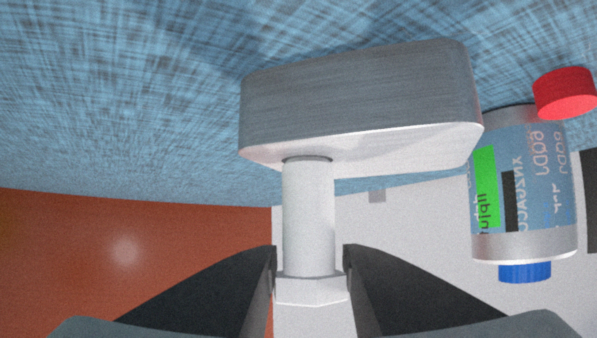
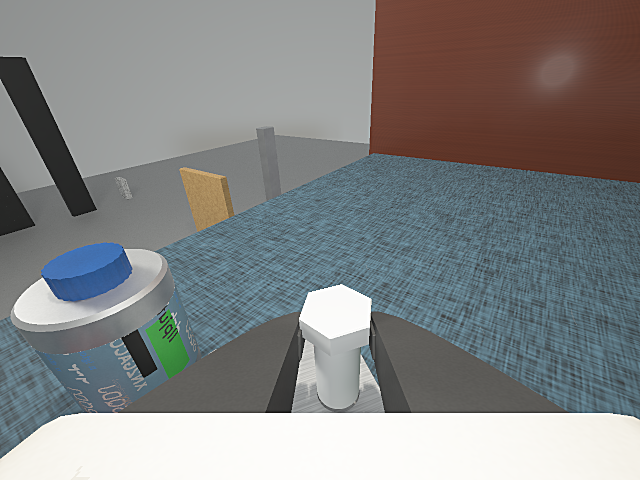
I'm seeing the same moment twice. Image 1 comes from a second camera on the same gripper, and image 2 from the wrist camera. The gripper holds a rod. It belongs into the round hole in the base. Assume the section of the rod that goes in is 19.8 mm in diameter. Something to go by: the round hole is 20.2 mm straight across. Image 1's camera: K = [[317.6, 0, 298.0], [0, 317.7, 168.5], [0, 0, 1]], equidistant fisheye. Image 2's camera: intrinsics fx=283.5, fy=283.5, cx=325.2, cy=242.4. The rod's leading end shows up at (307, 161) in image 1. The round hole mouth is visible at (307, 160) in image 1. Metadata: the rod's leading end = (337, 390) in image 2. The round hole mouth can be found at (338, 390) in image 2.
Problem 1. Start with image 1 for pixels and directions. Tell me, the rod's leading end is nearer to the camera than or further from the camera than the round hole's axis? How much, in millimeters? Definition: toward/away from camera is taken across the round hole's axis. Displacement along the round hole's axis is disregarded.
0 mm
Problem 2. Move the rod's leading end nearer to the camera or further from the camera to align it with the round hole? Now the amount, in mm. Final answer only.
0 mm
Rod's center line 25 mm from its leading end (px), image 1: (308, 226)
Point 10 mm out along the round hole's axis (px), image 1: (307, 186)
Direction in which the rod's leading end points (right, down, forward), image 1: [-0.01, -0.98, 0.19]
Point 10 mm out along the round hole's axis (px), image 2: (337, 377)
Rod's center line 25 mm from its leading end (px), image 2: (337, 355)
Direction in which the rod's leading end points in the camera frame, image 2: [0.03, 0.87, 0.50]
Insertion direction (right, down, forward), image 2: [0.03, 0.87, 0.50]
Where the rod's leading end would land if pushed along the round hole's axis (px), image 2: (337, 390)
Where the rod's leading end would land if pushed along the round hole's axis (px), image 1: (307, 160)
